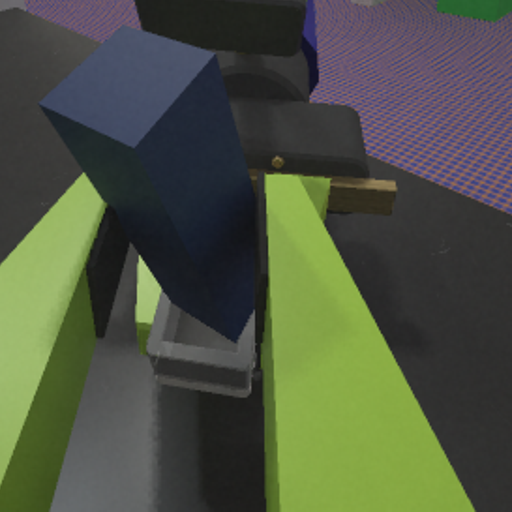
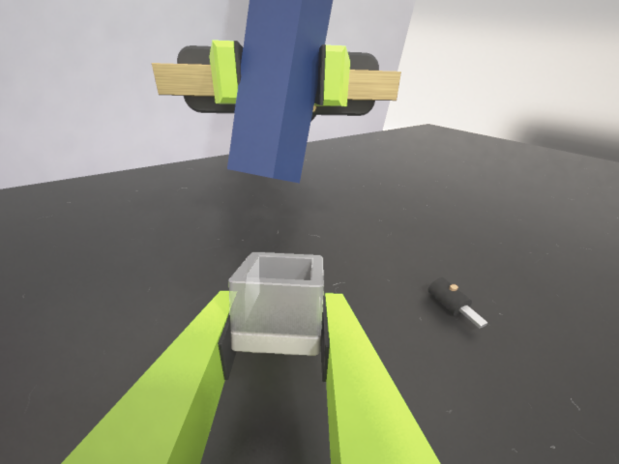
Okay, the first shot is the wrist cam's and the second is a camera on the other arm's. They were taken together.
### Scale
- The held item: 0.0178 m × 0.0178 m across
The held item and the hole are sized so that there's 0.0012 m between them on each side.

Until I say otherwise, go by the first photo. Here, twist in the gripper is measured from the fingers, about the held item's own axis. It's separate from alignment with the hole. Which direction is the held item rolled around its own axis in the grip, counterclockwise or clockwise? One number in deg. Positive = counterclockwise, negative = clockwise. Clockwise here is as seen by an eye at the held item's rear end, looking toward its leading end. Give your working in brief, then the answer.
Across its leading end, its midline runs from [202, 322] to [243, 253]
Square in the fingers, that would run from [222, 327] to [225, 249]
So it's rolled about 30° clockwise
=> -30
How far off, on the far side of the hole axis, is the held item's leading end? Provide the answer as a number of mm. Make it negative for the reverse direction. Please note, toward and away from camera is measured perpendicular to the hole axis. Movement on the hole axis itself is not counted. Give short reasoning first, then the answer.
The first photo: leading end at [224, 286], hole at [207, 307]
The second photo: leading end at [265, 176], hole at [281, 266]
Let g be the gap along the axis, d the offset away from the first photo's camera, and s the offset to the right in the first photo
s ≈ 4.9 mm
In the first photo it looks 3.6 mm out along the axis: 0.39 g + 0.92 d - 0.04 s = 3.6
In the second photo it looks 30.4 mm out along the axis: 0.93 g - 0.35 d - 0.06 s = 30.4
Solving: g = 29.8 mm, d = -8.5 mm
=> -8.5
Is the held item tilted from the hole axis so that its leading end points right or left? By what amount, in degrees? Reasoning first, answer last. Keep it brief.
Leading end at [224, 286]
50 mm back along its center line: [166, 161]
If it were straight, that would be at [213, 150]
The difference has a component of 48.4 px left
At about 6.11 px/mm, that's 48.4 / 6.11 = 7.9 mm
Its rear end leans asin(7.9 / 50) = 9° that way, so its leading end points right
=> Right, 9°
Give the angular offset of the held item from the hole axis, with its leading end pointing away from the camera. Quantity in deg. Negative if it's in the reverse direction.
1
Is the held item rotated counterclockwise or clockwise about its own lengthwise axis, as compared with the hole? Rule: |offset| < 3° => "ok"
Clockwise
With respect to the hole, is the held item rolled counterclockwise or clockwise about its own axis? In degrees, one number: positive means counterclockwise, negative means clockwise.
-23
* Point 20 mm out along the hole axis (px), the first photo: [202, 274]
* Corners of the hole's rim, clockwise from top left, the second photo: [259, 255], [312, 257], [310, 279], [244, 276]
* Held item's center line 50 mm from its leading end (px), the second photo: [291, 13]
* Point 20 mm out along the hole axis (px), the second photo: [282, 208]
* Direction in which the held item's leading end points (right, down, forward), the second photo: [-0.19, 0.97, 0.18]
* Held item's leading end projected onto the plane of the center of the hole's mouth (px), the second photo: [265, 258]
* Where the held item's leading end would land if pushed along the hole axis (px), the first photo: [227, 336]
